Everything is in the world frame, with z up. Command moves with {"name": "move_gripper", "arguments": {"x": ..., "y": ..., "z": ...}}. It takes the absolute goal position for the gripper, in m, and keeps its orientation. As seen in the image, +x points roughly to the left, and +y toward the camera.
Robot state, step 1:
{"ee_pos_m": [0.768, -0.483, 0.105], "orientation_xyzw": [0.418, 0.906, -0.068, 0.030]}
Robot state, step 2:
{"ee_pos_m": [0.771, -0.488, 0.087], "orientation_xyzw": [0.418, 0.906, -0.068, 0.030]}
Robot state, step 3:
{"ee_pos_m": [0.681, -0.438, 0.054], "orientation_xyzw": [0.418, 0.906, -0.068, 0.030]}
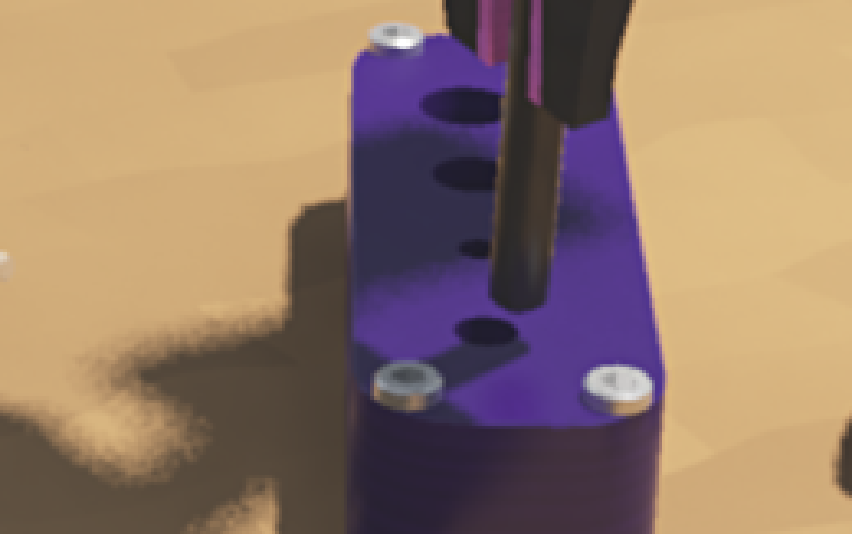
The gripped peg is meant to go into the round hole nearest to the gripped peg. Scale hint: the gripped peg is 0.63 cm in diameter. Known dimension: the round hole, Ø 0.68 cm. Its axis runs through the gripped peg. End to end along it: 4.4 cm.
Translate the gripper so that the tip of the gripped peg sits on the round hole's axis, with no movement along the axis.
{"name": "move_gripper", "arguments": {"x": 0.684, "y": -0.440, "z": 0.054}}

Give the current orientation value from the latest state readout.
[0.418, 0.906, -0.068, 0.030]

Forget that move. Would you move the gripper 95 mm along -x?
{"name": "move_gripper", "arguments": {"x": 0.586, "y": -0.438, "z": 0.054}}
